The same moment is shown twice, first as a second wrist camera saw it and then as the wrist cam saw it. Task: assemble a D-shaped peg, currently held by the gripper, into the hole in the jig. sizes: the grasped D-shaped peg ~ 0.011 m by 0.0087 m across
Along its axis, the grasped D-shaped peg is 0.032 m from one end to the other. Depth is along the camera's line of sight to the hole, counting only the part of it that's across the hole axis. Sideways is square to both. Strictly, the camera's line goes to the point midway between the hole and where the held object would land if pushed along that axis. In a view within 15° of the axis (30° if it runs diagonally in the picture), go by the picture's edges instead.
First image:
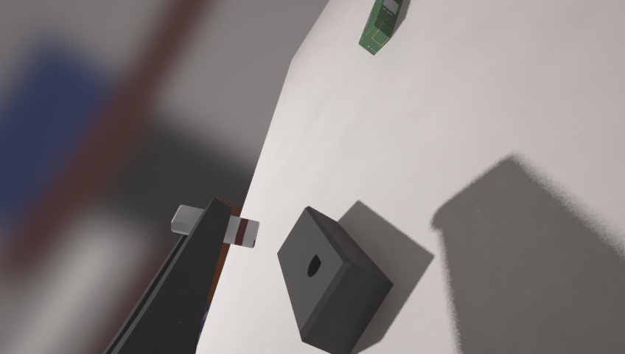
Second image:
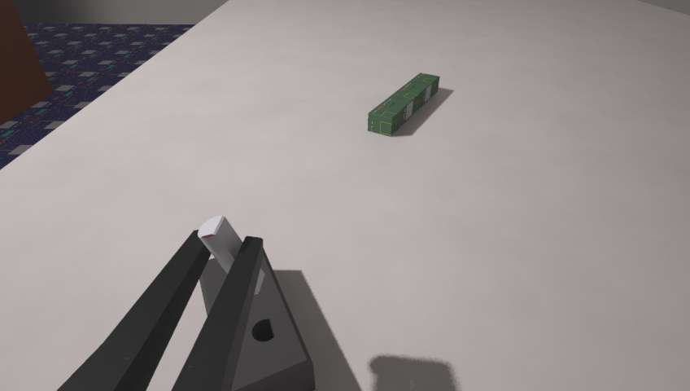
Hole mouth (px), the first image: (314, 264)
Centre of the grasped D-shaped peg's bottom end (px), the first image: (257, 235)
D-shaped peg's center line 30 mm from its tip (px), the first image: (181, 218)
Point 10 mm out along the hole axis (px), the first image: (295, 254)
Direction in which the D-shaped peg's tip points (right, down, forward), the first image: [0.96, 0.23, 0.13]
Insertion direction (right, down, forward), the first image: [0.82, 0.49, 0.30]
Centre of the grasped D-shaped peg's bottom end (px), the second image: (255, 285)
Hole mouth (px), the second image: (265, 330)
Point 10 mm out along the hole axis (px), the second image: (262, 315)
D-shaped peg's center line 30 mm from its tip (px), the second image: (215, 230)
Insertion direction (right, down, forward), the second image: [-0.01, 0.81, 0.59]
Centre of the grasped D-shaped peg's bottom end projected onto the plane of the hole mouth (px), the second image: (264, 328)
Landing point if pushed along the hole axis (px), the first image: (314, 264)
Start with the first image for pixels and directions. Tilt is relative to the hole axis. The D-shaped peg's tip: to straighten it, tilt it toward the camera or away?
Away, by 13°.
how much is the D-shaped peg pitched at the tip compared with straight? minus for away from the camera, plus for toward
+13°
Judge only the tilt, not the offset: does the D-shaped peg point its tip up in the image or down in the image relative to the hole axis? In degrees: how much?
Up, 14 deg
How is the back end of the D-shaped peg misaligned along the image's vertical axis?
Tilted down
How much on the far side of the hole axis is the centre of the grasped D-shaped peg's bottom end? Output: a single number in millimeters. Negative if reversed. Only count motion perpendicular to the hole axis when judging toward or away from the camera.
1
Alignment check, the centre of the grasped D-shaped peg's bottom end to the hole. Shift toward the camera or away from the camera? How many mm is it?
Toward, 1 mm
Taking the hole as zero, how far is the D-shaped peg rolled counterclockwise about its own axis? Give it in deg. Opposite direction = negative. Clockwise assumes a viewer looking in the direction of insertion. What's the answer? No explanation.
-30
